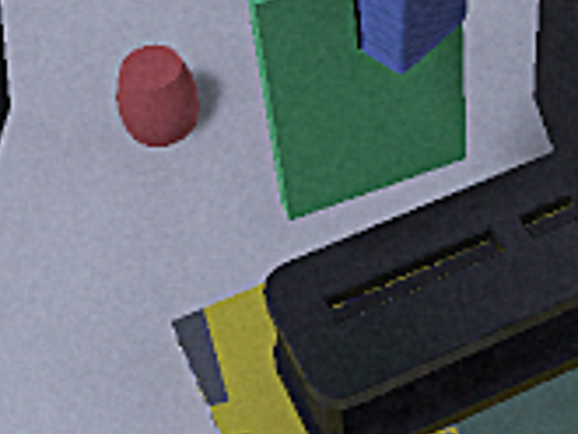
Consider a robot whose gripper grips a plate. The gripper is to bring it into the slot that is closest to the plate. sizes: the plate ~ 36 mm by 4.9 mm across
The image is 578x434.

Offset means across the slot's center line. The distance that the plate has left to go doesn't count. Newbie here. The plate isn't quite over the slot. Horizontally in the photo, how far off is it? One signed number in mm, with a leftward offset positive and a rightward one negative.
+7.2 mm
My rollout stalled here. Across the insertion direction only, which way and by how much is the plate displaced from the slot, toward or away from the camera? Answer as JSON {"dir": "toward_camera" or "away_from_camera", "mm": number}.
{"dir": "away_from_camera", "mm": 3.2}
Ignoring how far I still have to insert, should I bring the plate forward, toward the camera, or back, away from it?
I should bring it forward.
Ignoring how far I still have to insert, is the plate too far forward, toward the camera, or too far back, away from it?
It's too far back.
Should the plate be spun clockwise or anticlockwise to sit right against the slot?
anticlockwise
